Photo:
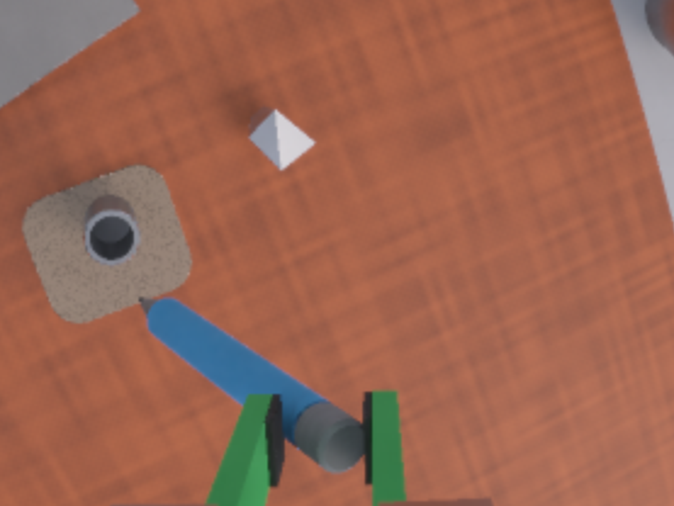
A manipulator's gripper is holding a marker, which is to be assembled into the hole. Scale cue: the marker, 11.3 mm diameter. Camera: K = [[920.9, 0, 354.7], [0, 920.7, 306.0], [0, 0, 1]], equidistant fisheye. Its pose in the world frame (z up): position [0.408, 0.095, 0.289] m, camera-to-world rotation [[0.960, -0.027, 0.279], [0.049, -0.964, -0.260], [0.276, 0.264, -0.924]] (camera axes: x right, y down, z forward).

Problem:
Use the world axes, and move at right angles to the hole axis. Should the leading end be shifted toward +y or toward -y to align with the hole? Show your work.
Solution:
Move to the right ≈ -6.8 mm, along [1.00, 0.05, 0.00]
Move toward the bottom of the picture ≈ -16.6 mm, along [0.05, -1.00, 0.00]
y: -6.8 × 0.05 + -16.6 × -1.0 = 16.3 mm
Final answer: +y
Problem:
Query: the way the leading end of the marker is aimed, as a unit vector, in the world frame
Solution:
[-0.31, 0.03, -0.95]
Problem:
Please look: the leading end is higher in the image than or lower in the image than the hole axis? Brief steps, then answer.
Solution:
Leading end at (140, 299), hole at (111, 238)
Gap along the axis ≈ 6.7 mm
Pushed straight in, it lands at (139, 293)
Its miss has a component of 56.9 px toward the bottom of the picture
Scale that way ≈ 3.42 px/mm
Offset = 56.9 / 3.42 = 16.6 mm
Final answer: lower
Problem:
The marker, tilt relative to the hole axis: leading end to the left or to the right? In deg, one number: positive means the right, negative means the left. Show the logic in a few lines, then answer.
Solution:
Leading end at (140, 299)
50 mm back along its center line: (216, 355)
If it were straight, that would be at (152, 355)
The difference has a component of 65.3 px to the right
At about 4.28 px/mm, that's 65.3 / 4.28 = 15.3 mm
Its rear end leans asin(15.3 / 50) = 18° that way, so its leading end points to the left
Final answer: -18
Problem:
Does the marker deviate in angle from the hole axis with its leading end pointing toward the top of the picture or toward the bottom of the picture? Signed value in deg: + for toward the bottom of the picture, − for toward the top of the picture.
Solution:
-3
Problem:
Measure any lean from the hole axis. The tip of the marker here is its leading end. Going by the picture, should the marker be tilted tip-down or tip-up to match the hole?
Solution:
tip-down
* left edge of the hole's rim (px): (89, 239)
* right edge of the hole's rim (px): (134, 236)
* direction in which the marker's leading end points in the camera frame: [-0.56, -0.27, 0.79]
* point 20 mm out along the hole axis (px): (113, 252)
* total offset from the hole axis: 18.0 mm
